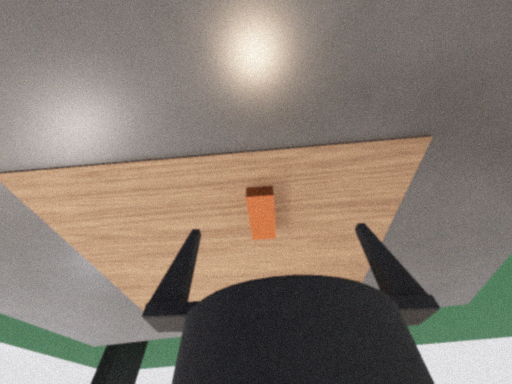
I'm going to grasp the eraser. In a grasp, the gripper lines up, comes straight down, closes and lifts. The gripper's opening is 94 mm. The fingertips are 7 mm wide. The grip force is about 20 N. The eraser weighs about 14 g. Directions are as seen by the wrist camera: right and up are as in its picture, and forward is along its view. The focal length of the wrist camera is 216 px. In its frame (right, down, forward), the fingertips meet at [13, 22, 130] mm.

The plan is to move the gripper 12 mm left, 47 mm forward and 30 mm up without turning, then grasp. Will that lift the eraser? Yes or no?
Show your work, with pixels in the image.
Open fingertips: [200, 185] and [314, 180]
Their height above the table: 6 mm
Way in: clear.
Between the pads: nothing. They close 5 mm to the side of it.
Answer: No

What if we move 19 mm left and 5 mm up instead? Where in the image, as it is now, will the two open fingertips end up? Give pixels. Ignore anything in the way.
[169, 223] and [324, 217]

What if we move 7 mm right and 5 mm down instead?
[211, 239] and [367, 234]

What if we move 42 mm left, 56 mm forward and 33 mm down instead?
[167, 257] and [276, 254]

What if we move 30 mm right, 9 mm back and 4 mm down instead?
[248, 241] and [416, 235]

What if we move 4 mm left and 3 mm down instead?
[194, 236] and [349, 230]

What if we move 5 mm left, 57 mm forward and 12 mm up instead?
[211, 206] and [319, 202]

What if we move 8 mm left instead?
[187, 231] and [342, 226]
